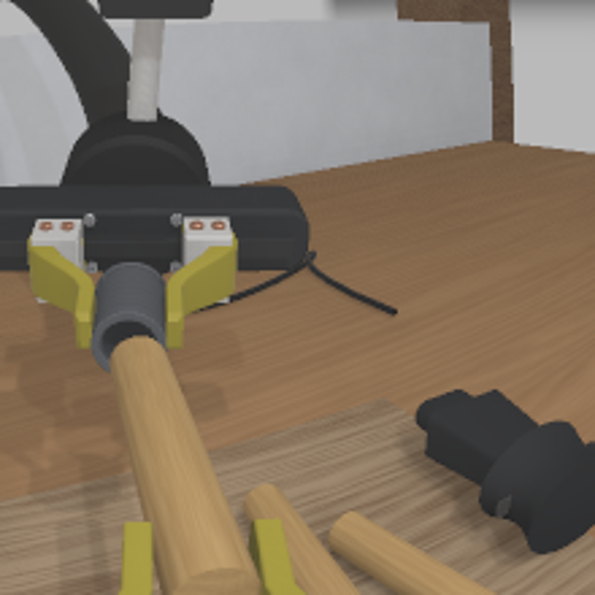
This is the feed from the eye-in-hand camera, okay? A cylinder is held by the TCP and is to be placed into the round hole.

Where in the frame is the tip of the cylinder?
[138, 362]
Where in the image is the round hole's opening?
[128, 346]
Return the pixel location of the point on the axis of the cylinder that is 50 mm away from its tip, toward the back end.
[167, 455]
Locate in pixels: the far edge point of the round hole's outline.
[127, 370]
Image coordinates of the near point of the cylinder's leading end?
[139, 336]
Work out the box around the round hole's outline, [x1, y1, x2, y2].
[100, 321, 156, 369]
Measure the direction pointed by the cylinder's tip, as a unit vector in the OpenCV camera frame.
[-0.16, -0.24, 0.96]
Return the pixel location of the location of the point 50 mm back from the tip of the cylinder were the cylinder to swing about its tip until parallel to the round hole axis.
[135, 473]
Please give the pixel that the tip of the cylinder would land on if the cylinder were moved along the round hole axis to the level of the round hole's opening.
[139, 343]
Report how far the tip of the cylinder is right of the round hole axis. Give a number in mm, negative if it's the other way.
3.2
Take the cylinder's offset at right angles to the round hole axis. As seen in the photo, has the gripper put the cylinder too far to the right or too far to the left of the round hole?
It has put it too far to the right.
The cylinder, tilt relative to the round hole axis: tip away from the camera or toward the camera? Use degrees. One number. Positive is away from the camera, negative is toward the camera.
6
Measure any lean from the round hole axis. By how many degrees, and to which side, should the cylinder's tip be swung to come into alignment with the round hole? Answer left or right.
8 degrees, right
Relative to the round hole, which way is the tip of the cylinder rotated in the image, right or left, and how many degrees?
Left, 8 degrees
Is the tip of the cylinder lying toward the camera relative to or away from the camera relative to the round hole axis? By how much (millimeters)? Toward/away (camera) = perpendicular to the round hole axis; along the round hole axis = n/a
toward, 1.3 mm
